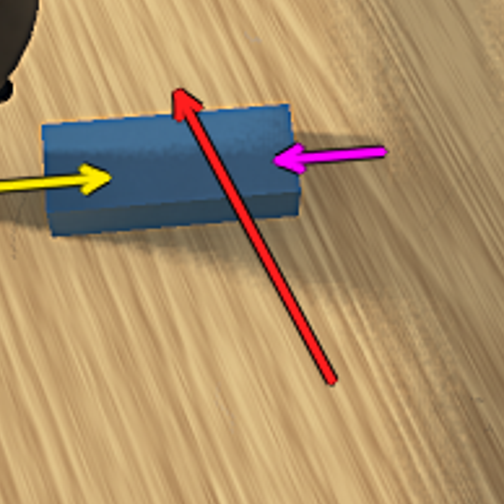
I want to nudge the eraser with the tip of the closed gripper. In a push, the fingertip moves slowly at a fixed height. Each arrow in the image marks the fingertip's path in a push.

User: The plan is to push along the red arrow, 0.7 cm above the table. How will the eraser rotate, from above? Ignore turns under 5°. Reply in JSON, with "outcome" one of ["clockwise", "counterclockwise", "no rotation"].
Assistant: {"outcome": "counterclockwise"}
